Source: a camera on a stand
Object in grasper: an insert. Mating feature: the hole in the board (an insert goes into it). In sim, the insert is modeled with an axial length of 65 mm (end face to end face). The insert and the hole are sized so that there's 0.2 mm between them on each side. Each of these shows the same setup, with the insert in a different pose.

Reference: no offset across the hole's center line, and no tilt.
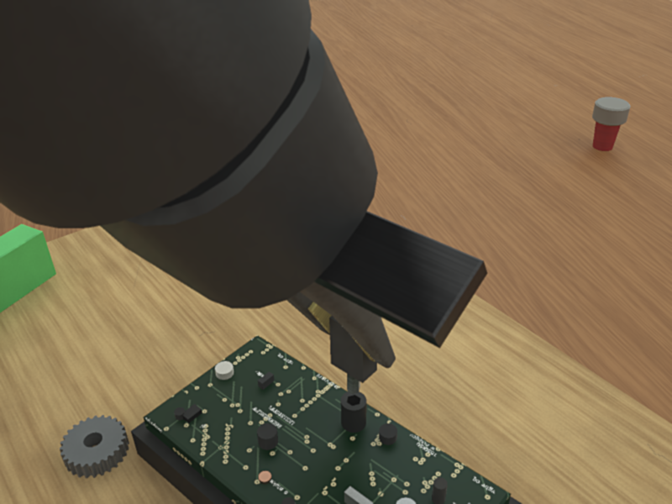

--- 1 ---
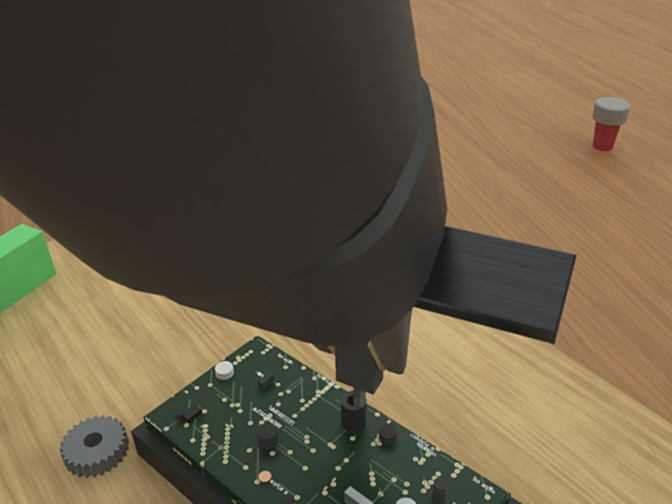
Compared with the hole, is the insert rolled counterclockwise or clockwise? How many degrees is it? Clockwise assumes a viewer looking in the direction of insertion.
13° counterclockwise
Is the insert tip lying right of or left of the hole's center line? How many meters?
0.002 m right
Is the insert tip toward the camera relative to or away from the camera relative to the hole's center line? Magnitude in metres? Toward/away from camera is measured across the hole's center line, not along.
0.003 m toward

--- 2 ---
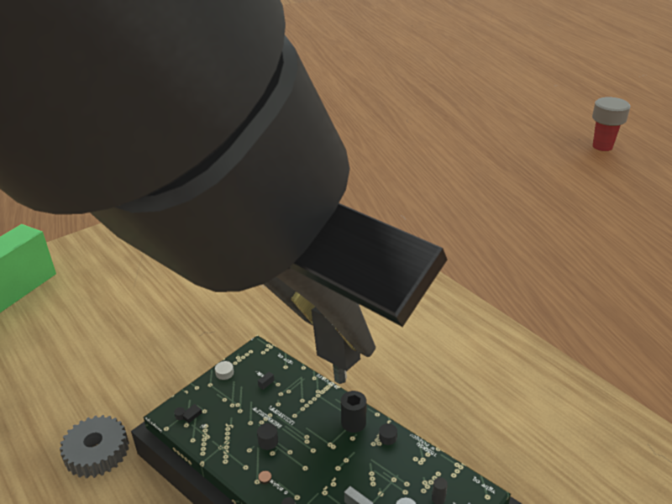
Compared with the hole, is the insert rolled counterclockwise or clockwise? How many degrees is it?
0°
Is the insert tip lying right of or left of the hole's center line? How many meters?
0.005 m left
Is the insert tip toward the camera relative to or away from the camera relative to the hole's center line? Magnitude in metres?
0.010 m away

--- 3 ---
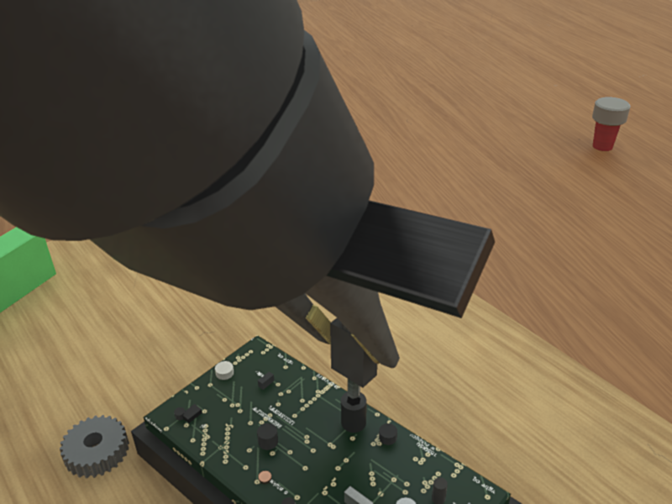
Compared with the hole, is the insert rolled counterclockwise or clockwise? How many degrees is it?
0°
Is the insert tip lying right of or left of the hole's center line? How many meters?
0.000 m
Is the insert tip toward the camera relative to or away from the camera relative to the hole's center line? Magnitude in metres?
0.000 m

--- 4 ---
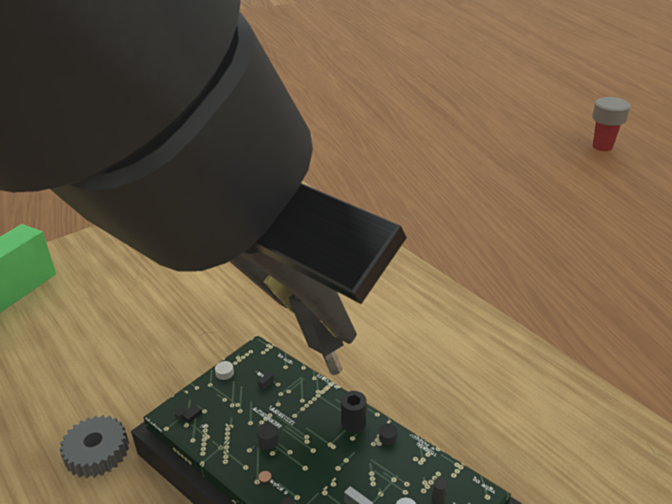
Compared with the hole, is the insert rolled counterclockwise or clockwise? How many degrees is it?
17° clockwise
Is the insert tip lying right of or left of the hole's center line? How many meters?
0.006 m left
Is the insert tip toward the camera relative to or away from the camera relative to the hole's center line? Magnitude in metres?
0.008 m away

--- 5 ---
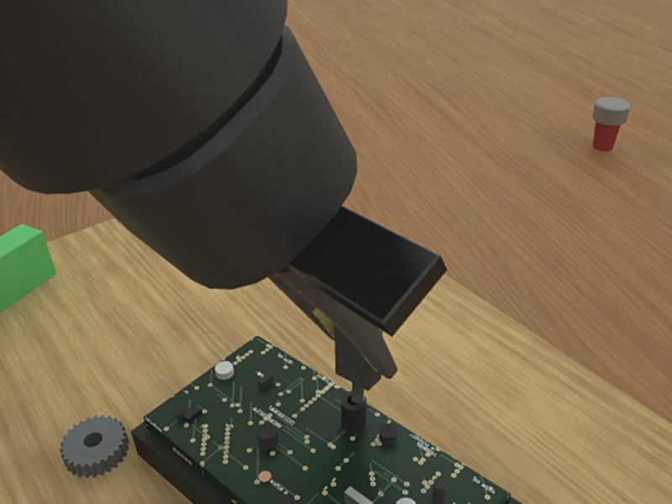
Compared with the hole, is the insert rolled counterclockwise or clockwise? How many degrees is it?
2° counterclockwise
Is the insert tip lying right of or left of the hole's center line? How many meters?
0.002 m right
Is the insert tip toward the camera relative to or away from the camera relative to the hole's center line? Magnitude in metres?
0.000 m

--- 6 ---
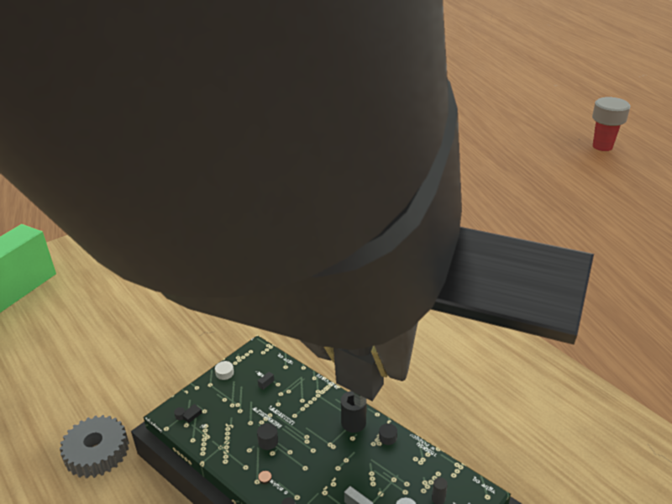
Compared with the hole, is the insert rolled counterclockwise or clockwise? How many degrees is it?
9° counterclockwise
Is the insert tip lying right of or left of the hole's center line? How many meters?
0.002 m right
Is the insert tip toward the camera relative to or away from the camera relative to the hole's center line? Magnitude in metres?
0.003 m toward

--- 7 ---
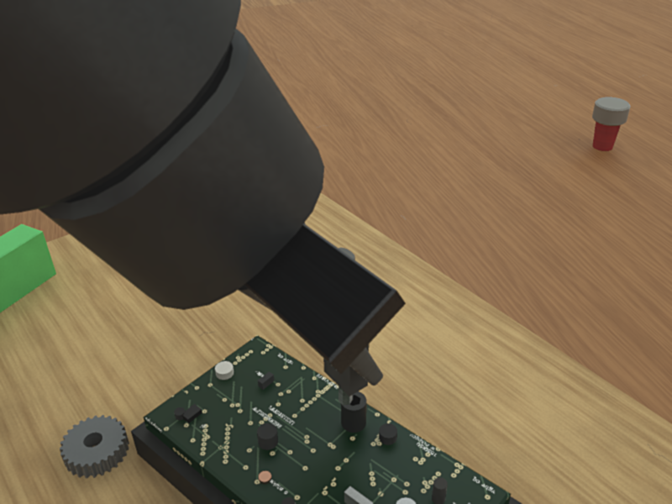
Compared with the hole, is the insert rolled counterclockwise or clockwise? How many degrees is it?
12° clockwise
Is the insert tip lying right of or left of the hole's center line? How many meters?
0.003 m left
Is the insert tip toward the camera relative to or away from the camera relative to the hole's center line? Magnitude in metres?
0.004 m toward
